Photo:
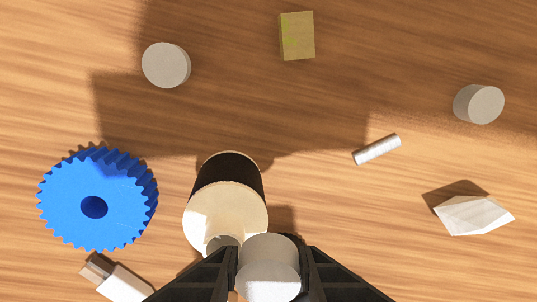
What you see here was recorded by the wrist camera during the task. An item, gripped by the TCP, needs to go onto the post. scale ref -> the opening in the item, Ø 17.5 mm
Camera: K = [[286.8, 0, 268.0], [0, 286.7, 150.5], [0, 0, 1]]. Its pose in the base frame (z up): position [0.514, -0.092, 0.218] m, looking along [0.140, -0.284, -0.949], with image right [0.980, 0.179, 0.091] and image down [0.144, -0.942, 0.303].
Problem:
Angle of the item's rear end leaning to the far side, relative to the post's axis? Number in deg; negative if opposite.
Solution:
+7
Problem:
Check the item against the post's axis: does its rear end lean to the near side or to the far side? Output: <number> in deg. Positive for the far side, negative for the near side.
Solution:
+7
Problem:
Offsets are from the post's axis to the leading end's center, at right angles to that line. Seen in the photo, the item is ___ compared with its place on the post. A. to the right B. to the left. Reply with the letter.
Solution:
A
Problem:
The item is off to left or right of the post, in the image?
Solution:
Right
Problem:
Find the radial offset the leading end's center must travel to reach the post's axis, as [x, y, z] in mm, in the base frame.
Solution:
[-16.6, -5.0, 0.0]
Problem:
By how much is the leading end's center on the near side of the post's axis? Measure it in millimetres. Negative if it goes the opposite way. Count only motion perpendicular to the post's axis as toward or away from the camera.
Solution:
+2.0
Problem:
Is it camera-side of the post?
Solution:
Yes.
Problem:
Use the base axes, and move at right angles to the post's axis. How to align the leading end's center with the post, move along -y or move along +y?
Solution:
-y
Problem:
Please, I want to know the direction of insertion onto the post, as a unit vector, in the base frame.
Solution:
[0.00, 0.00, -1.00]
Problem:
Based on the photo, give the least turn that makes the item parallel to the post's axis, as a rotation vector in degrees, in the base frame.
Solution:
[-9, 6, 0]
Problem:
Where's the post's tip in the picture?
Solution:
[223, 250]
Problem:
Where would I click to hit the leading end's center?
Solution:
[269, 254]
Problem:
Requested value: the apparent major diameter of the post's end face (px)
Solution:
44 px
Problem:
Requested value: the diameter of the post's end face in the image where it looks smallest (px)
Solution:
36 px
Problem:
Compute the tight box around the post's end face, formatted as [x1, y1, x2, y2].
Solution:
[201, 231, 245, 268]
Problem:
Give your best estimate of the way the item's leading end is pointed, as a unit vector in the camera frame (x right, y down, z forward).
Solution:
[0.03, -0.42, 0.91]
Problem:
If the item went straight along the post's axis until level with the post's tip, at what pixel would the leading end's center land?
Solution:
[267, 243]
